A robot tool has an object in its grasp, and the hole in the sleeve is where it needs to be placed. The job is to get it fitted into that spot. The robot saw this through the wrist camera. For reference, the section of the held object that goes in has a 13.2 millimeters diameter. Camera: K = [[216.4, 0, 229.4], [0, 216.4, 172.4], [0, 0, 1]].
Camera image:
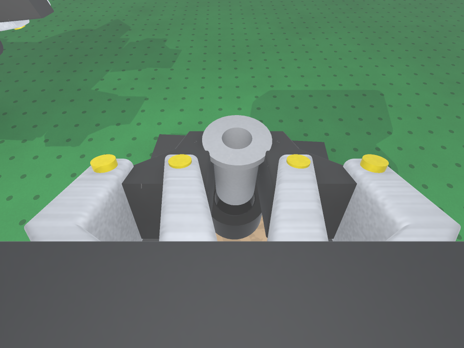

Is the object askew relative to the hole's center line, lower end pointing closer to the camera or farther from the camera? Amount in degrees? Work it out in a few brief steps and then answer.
If it were straight, the object would be seen about 32° from end-on
It's seen about 32° from end-on
Its rear end leans 32 - 32 = 0°
Answer: 0°
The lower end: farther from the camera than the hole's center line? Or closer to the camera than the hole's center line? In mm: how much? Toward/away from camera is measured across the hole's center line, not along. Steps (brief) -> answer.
Lower end at [235, 188], hole at [234, 196]
Gap along the axis ≈ 6.8 mm
Pushed straight in, it lands at [234, 197]
Its miss has a component of 1.8 px closer to the camera
Scale that way ≈ 2.36 px/mm
Offset = 1.8 / 2.36 = 0.8 mm
Answer: 0.8 mm closer
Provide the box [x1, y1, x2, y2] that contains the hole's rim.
[214, 179, 254, 214]
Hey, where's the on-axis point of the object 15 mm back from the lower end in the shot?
[236, 160]
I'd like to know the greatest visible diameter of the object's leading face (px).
38
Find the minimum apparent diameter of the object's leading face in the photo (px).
32
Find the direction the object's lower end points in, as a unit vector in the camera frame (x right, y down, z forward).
[0.00, 0.59, 0.81]
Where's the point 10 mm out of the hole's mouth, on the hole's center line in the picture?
[235, 181]
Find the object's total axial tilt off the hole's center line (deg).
0
